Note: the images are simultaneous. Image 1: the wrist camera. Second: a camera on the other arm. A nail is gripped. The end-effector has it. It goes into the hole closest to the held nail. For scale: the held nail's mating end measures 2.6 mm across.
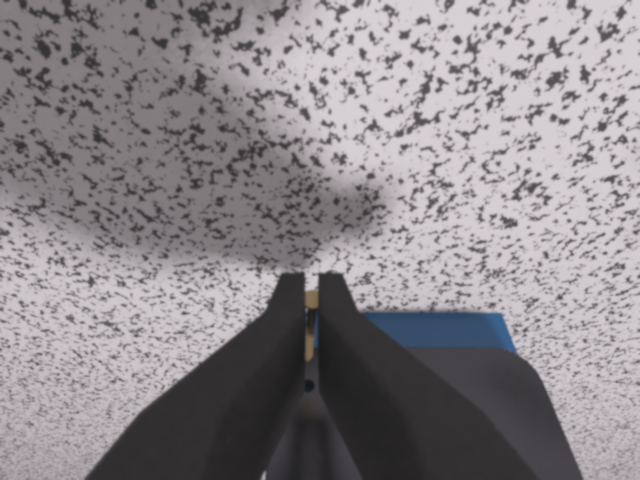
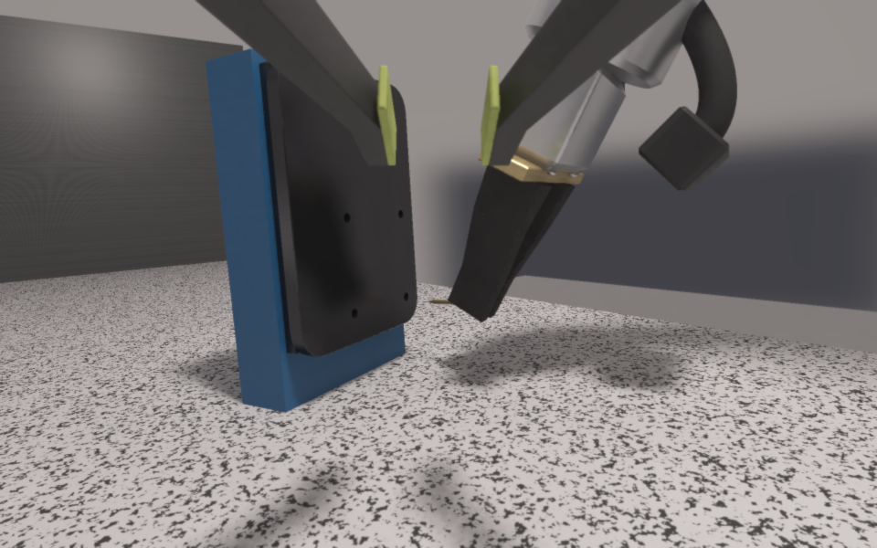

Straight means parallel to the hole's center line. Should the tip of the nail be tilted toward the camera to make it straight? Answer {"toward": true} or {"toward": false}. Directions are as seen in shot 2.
{"toward": true}
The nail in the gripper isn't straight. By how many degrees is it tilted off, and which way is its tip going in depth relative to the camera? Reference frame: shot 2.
3°, tip away from the camera
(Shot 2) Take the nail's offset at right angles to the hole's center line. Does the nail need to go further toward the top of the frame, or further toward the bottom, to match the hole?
Further toward the top
